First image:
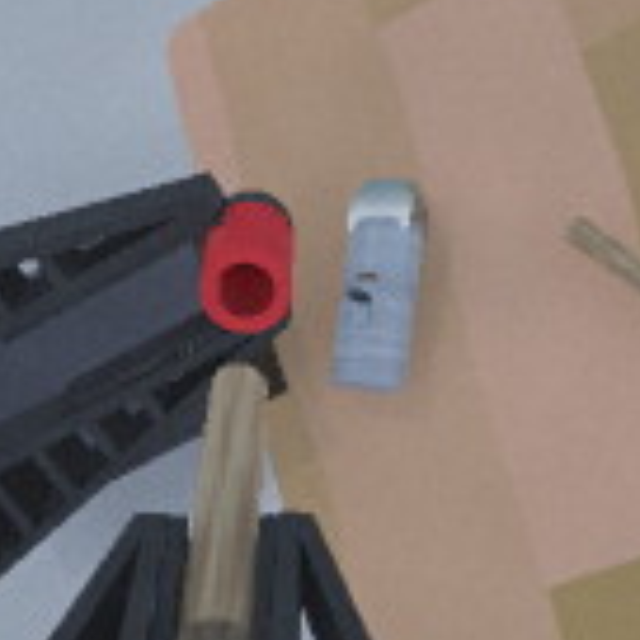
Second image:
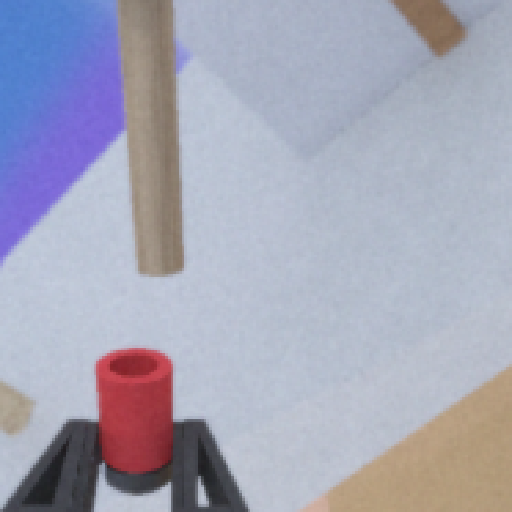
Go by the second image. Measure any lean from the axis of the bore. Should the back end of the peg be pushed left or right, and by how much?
Right, 2°
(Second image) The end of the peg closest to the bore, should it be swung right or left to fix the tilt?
It should be swung left.
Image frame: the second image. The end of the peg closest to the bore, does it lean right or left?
It leans right.
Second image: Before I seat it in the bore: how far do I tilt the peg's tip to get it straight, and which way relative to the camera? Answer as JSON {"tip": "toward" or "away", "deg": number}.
{"tip": "away", "deg": 2}
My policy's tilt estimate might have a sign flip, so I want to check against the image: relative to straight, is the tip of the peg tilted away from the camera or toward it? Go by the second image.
The tip is tilted toward the camera.
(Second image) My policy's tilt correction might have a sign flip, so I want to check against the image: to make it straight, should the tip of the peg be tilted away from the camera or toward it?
The tip should be tilted away from the camera.
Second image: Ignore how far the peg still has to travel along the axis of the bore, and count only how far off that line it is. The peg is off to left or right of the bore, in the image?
Right
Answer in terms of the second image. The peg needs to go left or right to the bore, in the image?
Left
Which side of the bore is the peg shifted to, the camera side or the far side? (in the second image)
The camera side, 4 mm.
